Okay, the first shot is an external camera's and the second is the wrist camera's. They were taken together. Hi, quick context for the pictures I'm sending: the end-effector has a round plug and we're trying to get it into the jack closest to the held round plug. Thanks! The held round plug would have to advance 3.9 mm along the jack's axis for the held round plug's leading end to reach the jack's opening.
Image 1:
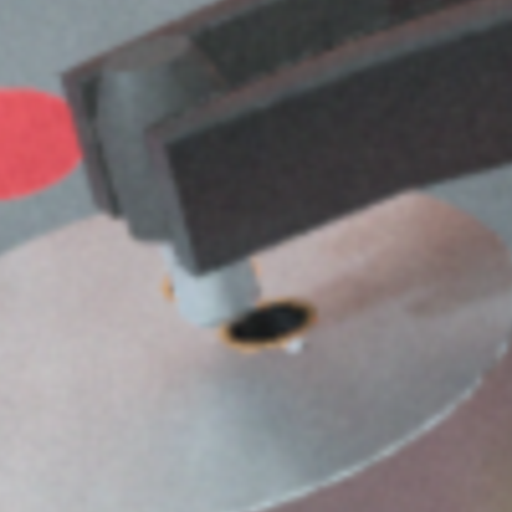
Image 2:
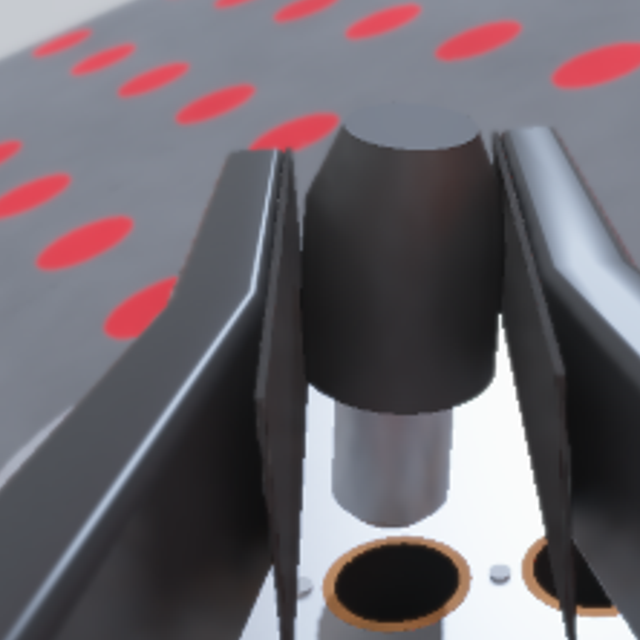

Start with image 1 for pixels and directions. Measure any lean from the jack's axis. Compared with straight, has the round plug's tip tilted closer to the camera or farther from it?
Closer to the camera.
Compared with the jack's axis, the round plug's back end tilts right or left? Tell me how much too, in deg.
2° left
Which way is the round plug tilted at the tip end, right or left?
Right
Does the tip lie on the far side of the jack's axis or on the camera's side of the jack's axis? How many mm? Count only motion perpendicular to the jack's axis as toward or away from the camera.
2.3 mm to the camera's side
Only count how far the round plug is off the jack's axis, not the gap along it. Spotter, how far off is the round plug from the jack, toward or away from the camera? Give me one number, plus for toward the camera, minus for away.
+2.3 mm
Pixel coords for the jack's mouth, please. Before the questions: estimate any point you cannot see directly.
(268, 323)
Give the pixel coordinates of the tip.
(224, 314)
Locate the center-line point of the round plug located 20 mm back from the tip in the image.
(181, 169)
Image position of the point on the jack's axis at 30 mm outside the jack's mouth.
(215, 114)
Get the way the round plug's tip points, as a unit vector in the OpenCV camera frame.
[0.26, 0.88, 0.39]
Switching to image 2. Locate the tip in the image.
(389, 504)
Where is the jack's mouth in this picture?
(397, 581)
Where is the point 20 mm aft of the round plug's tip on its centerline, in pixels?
(401, 298)
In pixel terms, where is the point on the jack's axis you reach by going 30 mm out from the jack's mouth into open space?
(371, 260)
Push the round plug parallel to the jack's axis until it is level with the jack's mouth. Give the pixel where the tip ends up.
(392, 542)
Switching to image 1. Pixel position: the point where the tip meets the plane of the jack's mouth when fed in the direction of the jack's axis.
(231, 341)
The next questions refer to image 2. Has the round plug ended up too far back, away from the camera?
Yes
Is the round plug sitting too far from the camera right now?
Yes
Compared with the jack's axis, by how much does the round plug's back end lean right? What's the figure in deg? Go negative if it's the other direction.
7
